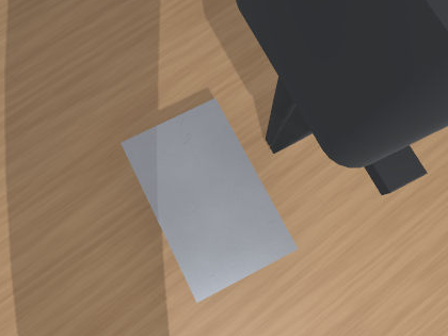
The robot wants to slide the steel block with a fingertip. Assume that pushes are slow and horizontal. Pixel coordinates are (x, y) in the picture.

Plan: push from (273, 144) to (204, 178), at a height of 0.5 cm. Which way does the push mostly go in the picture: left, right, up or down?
left

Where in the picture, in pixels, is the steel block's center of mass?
(206, 199)

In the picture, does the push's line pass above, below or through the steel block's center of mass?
Above it

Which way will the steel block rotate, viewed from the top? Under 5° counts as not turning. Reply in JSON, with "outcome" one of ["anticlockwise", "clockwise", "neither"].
{"outcome": "anticlockwise"}
